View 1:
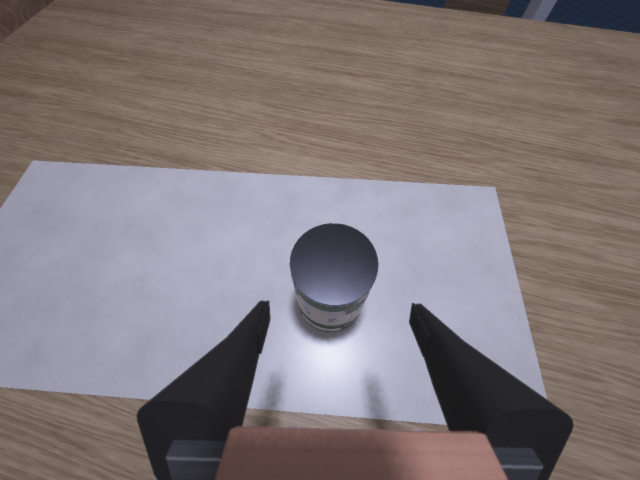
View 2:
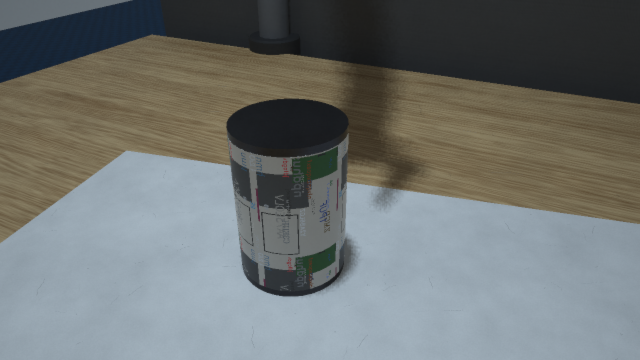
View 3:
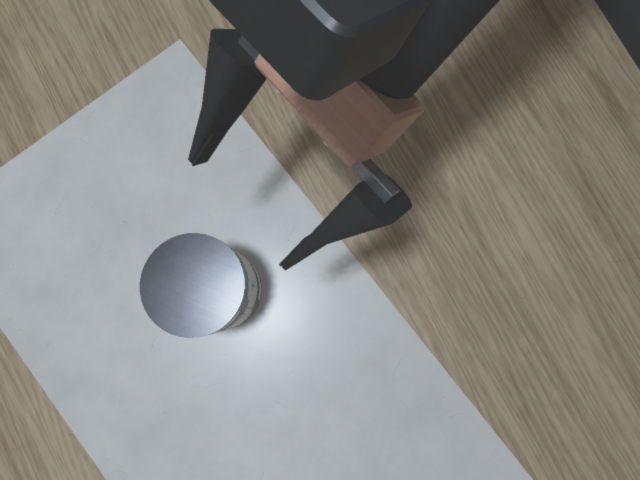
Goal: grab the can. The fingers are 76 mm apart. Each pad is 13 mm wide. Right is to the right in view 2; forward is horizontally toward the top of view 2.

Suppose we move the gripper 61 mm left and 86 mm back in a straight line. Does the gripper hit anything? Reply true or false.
false
